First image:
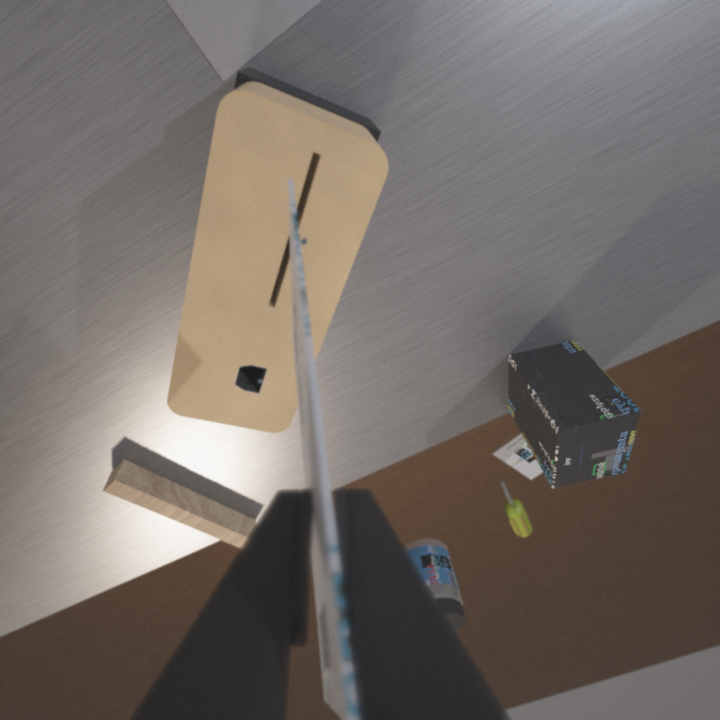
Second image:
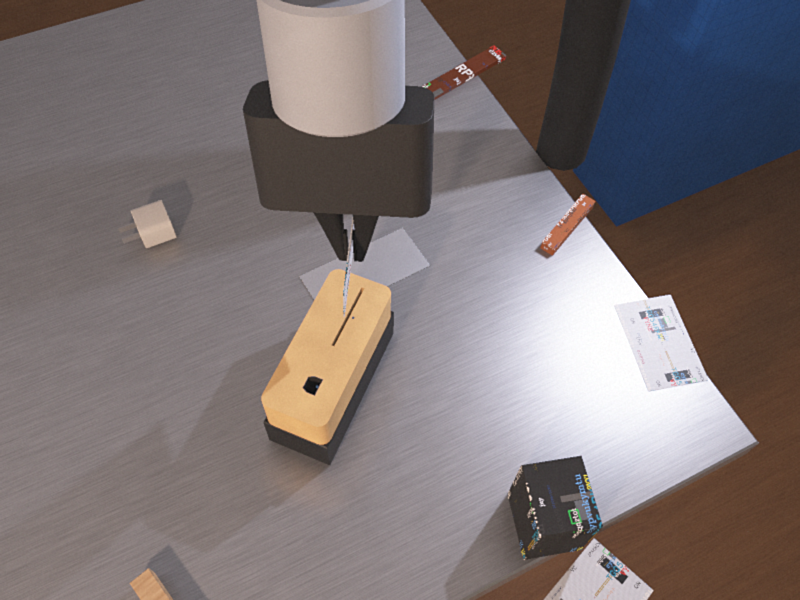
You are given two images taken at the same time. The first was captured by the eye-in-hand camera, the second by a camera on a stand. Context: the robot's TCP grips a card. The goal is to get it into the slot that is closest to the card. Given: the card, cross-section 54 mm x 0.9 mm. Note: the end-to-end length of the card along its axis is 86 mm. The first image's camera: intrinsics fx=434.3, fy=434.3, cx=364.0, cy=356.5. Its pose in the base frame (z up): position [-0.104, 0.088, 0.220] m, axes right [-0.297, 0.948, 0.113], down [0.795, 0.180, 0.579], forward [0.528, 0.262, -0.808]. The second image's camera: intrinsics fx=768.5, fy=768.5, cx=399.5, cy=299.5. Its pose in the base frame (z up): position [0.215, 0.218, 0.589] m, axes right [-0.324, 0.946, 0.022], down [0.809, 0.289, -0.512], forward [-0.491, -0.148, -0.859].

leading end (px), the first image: (292, 276)
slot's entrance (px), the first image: (292, 237)
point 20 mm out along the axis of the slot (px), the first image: (290, 261)
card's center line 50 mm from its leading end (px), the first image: (311, 464)
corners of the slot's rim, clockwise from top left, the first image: (313, 152), (320, 155), (274, 307), (268, 305)
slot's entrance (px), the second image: (348, 316)
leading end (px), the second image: (348, 280)
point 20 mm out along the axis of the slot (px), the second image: (347, 302)
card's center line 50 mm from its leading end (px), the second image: (348, 263)
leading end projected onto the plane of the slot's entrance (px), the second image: (350, 310)
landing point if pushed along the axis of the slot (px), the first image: (295, 221)
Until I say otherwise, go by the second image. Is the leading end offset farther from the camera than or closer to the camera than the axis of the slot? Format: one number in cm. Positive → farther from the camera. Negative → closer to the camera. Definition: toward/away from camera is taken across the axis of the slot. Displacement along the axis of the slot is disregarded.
0.5
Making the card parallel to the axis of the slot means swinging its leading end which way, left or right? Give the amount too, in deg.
right, 1 deg
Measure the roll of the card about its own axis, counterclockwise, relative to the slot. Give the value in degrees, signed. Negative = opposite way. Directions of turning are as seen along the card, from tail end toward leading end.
17
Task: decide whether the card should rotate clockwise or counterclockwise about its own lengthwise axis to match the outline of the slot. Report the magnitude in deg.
clockwise, 17 deg
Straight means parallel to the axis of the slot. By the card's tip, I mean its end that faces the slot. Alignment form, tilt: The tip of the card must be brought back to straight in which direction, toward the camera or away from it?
The tip must be brought back 19° toward the camera.
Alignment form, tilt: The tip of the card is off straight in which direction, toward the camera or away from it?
The tip is off straight by 19° away from the camera.
